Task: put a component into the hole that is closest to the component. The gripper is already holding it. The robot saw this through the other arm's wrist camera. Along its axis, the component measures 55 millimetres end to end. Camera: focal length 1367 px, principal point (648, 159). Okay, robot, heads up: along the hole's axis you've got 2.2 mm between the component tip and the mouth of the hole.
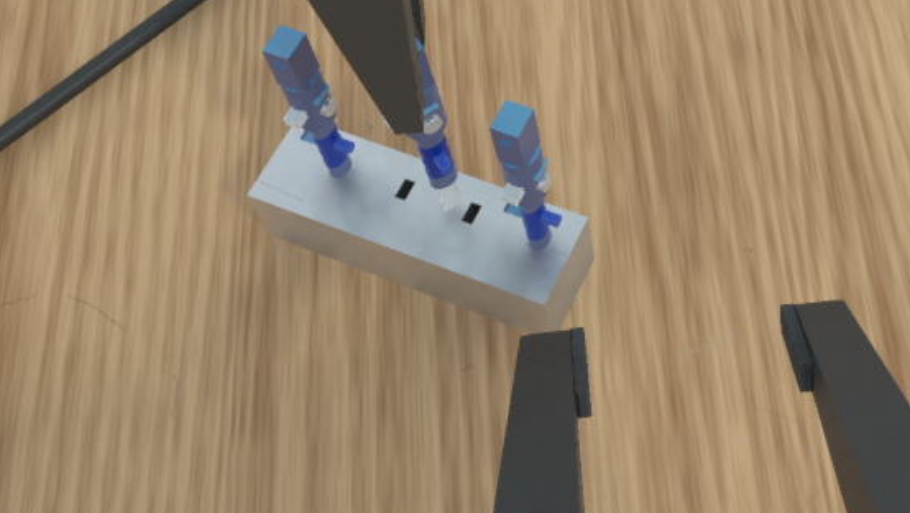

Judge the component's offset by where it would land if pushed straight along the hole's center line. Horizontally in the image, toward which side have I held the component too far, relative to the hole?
The left.
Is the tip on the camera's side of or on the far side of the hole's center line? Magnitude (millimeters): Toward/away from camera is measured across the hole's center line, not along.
far side, 2.4 mm
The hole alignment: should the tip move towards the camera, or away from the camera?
towards
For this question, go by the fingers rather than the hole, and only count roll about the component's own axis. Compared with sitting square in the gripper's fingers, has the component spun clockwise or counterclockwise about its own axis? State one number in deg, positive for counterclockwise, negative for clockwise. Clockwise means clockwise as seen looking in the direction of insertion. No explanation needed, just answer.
30
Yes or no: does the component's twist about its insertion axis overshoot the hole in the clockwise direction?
Yes
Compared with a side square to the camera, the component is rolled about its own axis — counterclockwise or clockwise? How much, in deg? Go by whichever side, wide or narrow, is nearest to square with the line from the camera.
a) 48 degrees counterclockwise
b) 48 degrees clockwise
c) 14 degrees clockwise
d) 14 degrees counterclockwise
d
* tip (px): (452, 203)
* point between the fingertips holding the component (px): (412, 79)
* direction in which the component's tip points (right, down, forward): [0.04, 0.52, 0.85]
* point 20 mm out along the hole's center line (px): (455, 163)
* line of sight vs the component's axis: 32 degrees
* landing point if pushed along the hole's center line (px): (454, 208)
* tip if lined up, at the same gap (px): (469, 208)
